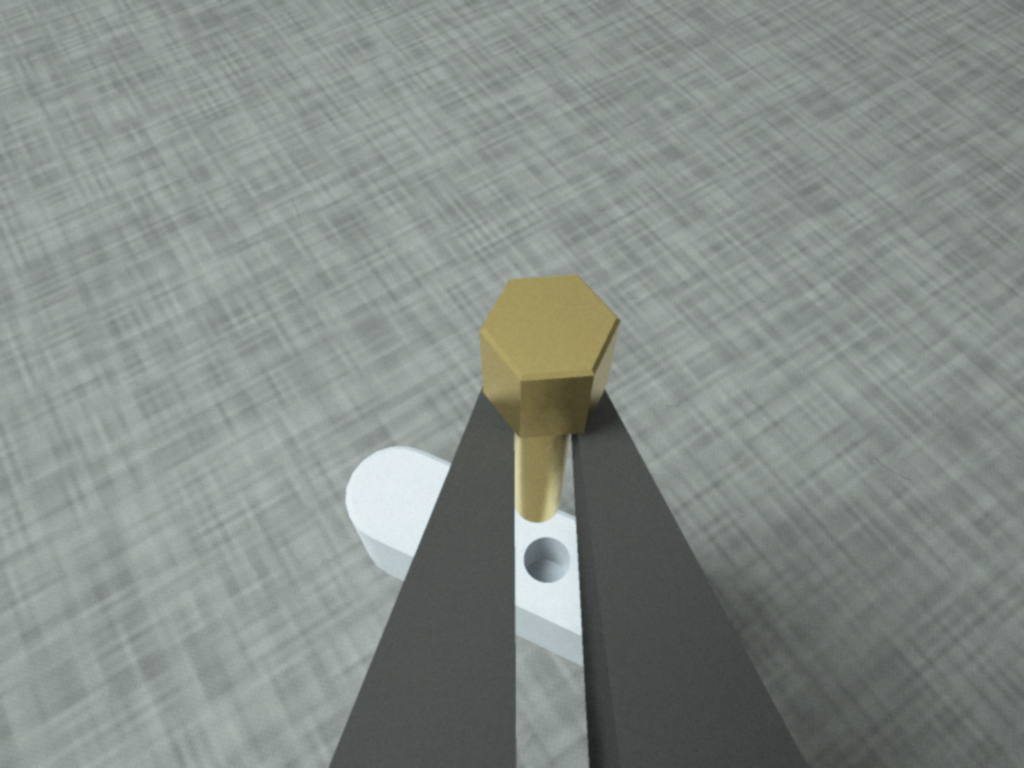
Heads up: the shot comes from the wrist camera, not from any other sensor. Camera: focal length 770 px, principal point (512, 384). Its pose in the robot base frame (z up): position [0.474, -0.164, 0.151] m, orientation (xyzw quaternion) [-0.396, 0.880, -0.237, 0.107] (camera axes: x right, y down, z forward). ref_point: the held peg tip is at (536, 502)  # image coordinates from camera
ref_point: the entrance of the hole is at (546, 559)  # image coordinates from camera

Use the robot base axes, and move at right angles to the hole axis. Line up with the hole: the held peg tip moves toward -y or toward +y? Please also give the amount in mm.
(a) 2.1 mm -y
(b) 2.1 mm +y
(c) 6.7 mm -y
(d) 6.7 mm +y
a
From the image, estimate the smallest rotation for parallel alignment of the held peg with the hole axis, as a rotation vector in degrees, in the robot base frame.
[0, 0, 0]
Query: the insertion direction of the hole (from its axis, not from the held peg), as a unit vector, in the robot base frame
[0.00, 0.00, -1.00]
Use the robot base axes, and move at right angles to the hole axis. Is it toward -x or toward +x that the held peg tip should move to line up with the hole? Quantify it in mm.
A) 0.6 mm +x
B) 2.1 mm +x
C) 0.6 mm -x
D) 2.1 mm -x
D
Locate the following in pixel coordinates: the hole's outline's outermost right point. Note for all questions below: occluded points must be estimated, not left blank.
(570, 562)
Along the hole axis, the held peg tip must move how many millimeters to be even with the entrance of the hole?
31.4 mm
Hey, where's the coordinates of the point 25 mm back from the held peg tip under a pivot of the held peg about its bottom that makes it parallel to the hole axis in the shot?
(541, 438)
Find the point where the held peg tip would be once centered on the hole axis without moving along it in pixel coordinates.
(554, 503)
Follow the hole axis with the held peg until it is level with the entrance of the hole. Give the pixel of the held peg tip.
(532, 558)
